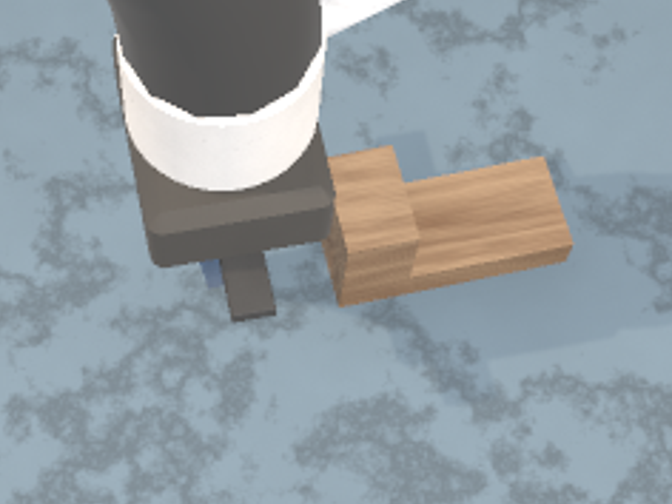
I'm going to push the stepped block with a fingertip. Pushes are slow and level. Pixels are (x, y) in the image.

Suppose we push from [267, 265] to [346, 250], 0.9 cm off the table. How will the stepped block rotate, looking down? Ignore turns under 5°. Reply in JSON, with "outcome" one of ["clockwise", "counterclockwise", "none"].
{"outcome": "none"}
